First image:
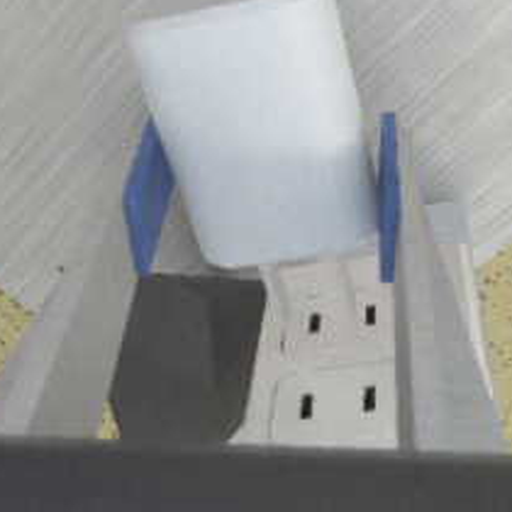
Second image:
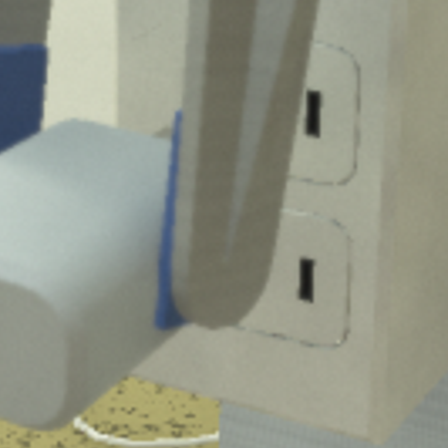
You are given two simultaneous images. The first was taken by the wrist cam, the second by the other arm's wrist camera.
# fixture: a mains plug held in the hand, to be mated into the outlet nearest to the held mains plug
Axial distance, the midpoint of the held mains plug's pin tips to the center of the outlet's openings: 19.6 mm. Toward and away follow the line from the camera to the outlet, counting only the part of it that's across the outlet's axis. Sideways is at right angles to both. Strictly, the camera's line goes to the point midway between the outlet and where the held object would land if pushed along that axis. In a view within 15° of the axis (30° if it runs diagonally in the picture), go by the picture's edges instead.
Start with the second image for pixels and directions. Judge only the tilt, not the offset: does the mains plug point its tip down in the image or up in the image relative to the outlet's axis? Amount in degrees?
Up, 1.5°
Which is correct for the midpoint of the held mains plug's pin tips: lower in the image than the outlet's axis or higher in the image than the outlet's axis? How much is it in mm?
Lower, 1.4 mm
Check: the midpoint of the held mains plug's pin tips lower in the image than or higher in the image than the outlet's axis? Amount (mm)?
Lower, 1.4 mm
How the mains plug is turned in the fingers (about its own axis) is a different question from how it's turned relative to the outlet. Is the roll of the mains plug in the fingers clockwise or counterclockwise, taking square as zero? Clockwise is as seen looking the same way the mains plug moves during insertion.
Clockwise
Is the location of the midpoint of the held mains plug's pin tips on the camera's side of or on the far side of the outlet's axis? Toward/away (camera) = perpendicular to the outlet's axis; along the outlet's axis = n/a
Far side
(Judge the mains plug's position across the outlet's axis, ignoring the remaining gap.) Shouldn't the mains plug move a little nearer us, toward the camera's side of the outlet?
Yes
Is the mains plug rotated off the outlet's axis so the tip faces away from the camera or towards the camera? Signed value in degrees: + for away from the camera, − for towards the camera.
+0.5
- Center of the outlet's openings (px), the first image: (338, 402)
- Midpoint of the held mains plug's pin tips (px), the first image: (319, 317)
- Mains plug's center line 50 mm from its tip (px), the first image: (244, 66)
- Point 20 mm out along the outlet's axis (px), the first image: (316, 322)
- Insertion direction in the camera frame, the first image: [0.22, 0.83, 0.51]
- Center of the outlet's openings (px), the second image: (274, 106)
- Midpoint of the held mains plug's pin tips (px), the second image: (210, 157)
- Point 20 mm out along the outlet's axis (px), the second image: (211, 144)
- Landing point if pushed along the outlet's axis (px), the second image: (271, 119)
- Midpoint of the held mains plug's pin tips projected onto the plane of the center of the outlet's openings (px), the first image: (340, 394)
